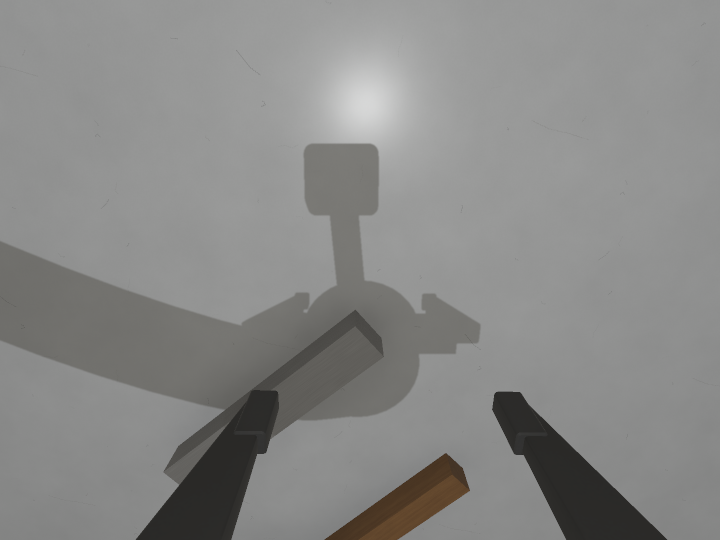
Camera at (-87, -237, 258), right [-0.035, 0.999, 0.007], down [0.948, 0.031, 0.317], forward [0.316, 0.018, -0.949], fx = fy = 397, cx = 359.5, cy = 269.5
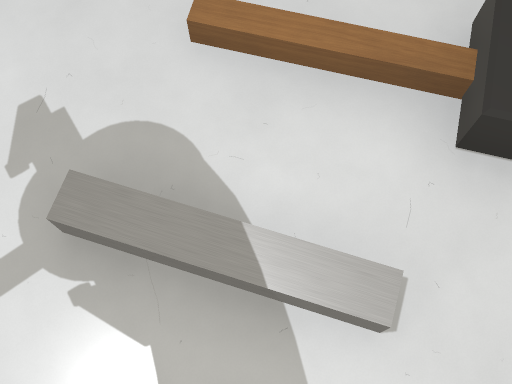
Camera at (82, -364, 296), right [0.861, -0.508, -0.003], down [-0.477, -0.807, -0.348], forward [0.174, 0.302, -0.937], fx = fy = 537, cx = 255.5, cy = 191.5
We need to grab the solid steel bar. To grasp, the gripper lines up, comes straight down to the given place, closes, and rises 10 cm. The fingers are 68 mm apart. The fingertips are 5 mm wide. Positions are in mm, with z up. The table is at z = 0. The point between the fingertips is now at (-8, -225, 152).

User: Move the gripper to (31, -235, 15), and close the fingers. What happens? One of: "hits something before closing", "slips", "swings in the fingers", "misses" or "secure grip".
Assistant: slips

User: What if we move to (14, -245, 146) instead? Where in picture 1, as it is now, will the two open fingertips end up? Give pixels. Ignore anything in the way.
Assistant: (225, 441) and (421, 442)

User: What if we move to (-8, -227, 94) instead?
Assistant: (297, 320) and (447, 321)
